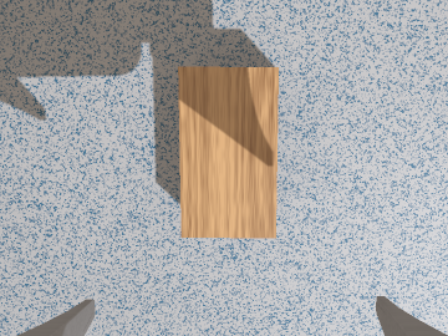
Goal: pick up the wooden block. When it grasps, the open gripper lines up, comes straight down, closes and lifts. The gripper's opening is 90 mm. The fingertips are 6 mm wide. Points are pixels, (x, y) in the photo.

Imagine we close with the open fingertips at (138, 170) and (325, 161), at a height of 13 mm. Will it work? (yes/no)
yes
